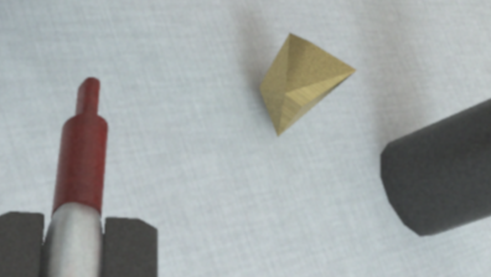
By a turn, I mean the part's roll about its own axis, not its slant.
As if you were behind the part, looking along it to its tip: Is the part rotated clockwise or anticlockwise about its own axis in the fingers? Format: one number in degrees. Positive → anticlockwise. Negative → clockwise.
-26

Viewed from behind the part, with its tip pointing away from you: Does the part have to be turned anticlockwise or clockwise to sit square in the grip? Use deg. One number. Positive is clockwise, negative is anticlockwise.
-26

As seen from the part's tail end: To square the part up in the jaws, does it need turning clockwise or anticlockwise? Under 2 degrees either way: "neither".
anticlockwise
